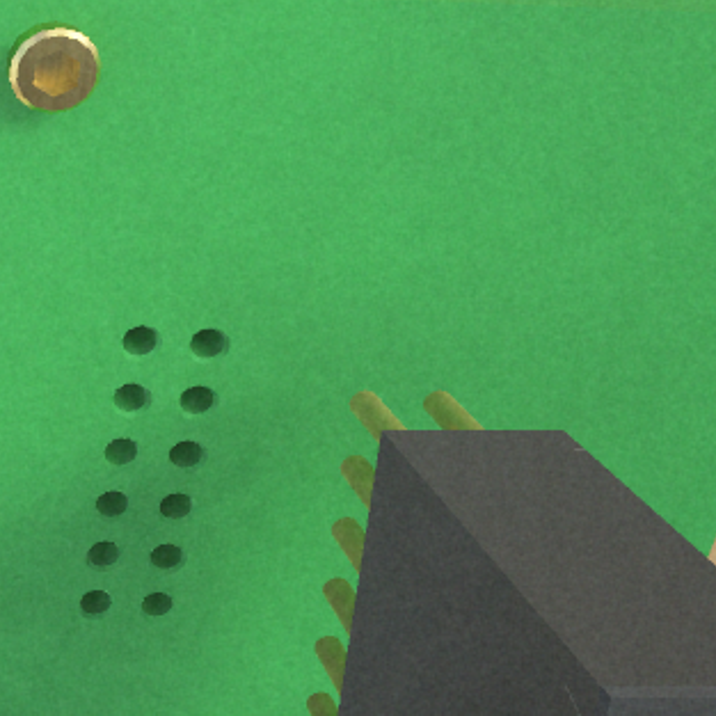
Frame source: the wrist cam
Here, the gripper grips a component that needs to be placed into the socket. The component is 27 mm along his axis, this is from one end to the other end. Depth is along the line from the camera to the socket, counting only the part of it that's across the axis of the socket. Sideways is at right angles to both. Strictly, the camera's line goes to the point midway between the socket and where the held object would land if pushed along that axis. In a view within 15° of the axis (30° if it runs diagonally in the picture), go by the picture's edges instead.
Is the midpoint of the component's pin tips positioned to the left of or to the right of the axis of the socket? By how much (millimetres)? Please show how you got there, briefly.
Leading end at (376, 559), socket at (149, 482)
Gap along the axis ≈ 7.6 mm
Pushed straight in, it lands at (328, 482)
Its miss has a component of 158.9 px to the right
Scale that way ≈ 12.98 px/mm
Offset = 158.9 / 12.98 = 12.2 mm
Answer: right, 12.2 mm
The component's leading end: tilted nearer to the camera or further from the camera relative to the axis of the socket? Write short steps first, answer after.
If it were straight, the component would be seen about 50° from end-on
It's seen about 47° from end-on
Its tail end leans 50 - 47 = 3° nearer to the camera, so its leading end points further from the camera
Answer: further
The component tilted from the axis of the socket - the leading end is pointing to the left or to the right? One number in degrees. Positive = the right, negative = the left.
-3
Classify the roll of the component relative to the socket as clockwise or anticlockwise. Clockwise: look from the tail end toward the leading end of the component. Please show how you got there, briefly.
Across its leading end, its midline runs from (326, 559) to (425, 559)
Matched to the socket, that would run from (326, 557) to (425, 560)
So it's rolled about 2° anticlockwise
Answer: anticlockwise
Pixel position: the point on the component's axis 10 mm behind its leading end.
(457, 674)
